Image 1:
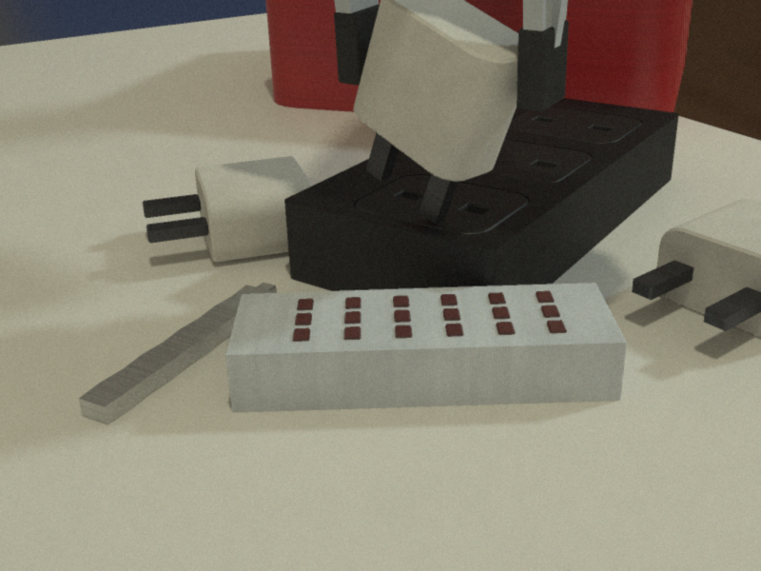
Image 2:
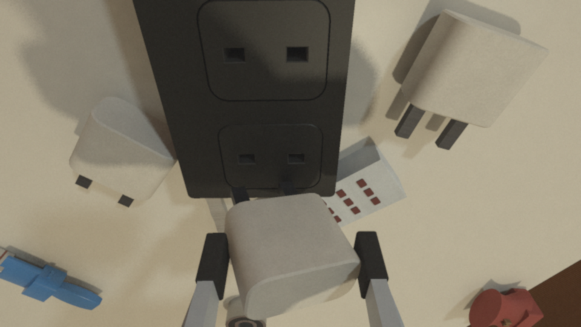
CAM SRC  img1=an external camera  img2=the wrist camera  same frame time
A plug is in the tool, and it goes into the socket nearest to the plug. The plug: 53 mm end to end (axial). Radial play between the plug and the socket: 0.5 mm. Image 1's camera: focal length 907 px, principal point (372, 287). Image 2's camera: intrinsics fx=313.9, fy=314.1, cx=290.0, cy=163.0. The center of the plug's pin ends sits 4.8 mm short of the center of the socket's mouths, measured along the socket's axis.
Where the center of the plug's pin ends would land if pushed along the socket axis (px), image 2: (262, 180)
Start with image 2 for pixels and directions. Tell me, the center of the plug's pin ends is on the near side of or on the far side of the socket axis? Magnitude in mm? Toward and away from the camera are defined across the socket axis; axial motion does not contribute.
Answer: Far side, 13 mm
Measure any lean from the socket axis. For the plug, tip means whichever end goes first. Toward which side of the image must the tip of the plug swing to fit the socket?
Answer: Right
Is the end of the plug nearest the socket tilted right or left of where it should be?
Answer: left
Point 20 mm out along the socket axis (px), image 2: (269, 190)
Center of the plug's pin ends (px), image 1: (404, 195)
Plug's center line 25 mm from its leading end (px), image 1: (428, 118)
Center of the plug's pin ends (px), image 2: (261, 187)
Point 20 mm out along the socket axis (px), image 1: (441, 134)
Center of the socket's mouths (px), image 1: (441, 201)
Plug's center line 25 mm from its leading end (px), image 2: (279, 228)
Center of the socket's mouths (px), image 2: (271, 159)
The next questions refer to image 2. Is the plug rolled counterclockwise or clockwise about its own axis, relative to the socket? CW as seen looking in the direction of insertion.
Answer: Clockwise
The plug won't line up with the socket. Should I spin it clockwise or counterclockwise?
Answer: Spin it 10° counterclockwise.
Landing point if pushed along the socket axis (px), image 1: (404, 211)
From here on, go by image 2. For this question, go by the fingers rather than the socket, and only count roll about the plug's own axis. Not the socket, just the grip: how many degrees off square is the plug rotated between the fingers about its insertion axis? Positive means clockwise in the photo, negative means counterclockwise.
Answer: 10°
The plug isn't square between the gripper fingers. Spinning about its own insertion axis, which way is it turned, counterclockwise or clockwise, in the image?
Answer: clockwise
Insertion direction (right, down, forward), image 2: [-0.01, -0.61, 0.79]
